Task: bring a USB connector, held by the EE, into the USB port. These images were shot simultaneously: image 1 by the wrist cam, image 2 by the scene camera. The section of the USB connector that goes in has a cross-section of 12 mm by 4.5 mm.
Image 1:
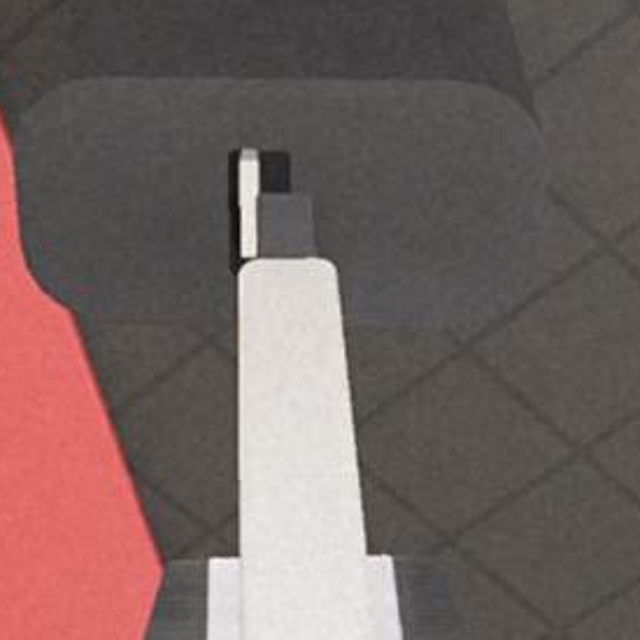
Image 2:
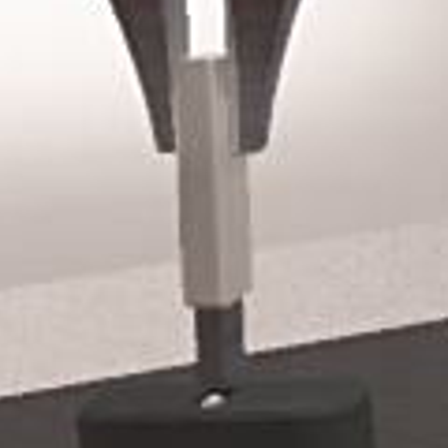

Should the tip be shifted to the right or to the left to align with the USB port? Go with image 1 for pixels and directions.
Left
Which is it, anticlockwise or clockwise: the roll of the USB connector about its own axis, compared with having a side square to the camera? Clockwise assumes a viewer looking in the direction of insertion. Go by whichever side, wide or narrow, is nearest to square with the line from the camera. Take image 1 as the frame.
Clockwise
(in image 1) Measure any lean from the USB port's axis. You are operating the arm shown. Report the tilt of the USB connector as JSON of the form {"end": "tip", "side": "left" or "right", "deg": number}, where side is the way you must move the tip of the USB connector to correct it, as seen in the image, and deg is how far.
{"end": "tip", "side": "right", "deg": 3}
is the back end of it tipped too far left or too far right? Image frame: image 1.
right
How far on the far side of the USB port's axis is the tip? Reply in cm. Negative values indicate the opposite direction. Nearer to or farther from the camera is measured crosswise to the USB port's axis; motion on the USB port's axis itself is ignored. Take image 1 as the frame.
0.1
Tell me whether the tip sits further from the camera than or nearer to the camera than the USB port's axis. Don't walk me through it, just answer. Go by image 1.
Further
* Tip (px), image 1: x=282, y=253
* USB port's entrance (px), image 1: x=259, y=214
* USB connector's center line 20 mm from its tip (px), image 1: x=291, y=420
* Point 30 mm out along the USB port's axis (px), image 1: x=243, y=470
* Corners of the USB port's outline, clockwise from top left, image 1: x=227, y=149, x=290, y=150, x=290, y=277, x=229, y=276
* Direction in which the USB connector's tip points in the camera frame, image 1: [-0.01, -0.40, 0.92]
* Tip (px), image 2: x=221, y=374
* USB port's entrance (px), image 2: x=213, y=396
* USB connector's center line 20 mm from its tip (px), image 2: x=216, y=247
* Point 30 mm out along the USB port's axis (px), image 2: x=196, y=206
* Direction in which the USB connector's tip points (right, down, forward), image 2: [0.02, 0.96, 0.29]
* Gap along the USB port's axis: 0.4 cm
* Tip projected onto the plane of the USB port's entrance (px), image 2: x=224, y=397
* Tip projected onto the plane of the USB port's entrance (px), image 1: x=283, y=227
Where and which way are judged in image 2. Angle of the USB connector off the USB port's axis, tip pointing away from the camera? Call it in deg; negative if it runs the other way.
1
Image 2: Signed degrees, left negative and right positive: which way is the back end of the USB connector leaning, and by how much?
+3°
